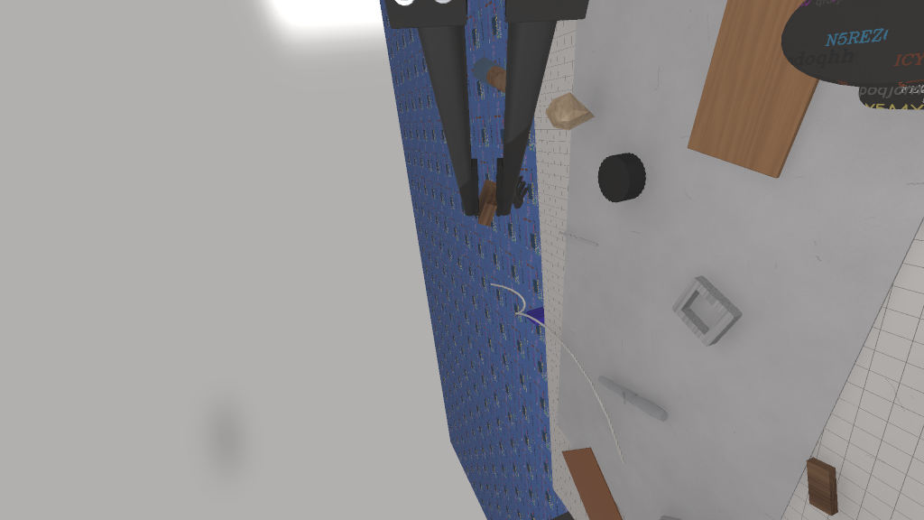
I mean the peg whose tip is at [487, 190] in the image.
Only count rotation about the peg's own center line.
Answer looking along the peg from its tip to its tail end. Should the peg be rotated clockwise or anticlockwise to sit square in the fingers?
clockwise
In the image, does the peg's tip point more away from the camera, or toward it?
away
